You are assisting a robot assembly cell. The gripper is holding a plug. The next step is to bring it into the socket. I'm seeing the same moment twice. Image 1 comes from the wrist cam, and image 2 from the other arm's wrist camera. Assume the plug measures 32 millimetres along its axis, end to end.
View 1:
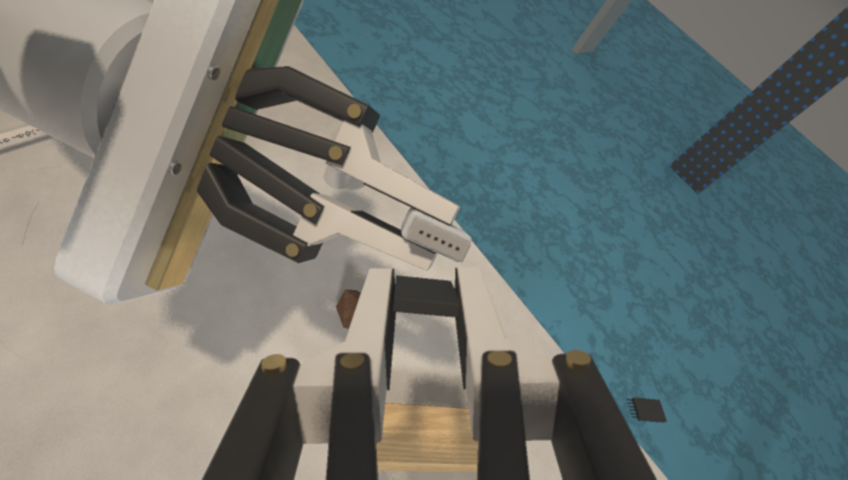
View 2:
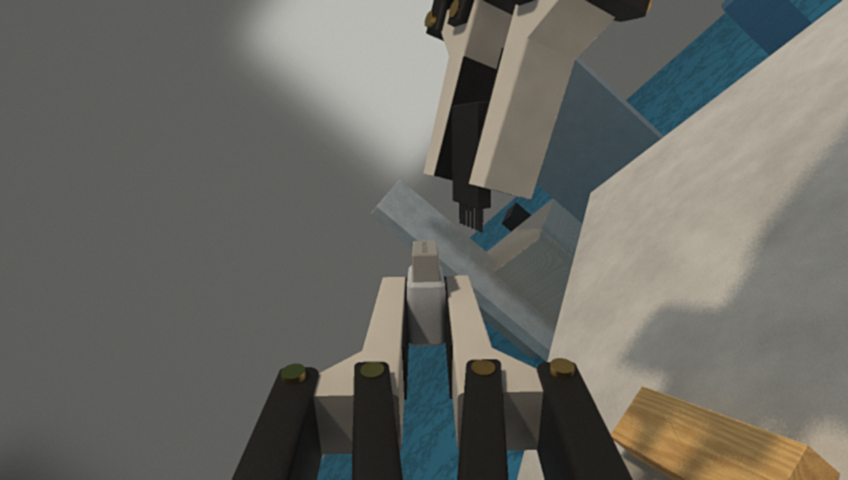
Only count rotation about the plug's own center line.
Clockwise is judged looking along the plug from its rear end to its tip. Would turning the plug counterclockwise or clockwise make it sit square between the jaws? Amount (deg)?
Counterclockwise, 7°

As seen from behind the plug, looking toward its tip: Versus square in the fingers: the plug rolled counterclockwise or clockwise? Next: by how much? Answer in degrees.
Clockwise, 7°

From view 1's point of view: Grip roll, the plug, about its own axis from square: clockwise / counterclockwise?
Clockwise
